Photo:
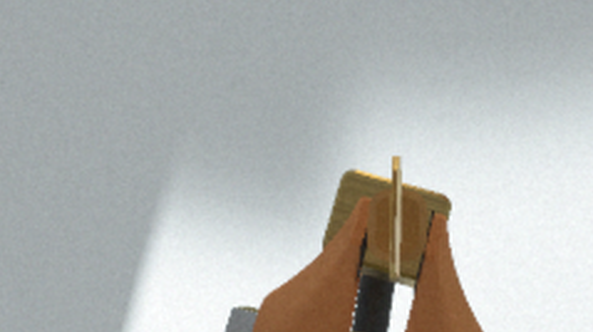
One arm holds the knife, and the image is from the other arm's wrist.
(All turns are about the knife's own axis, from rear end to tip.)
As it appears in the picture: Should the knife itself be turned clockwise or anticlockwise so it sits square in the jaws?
clockwise
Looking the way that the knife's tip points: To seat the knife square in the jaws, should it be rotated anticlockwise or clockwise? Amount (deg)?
12 degrees anticlockwise
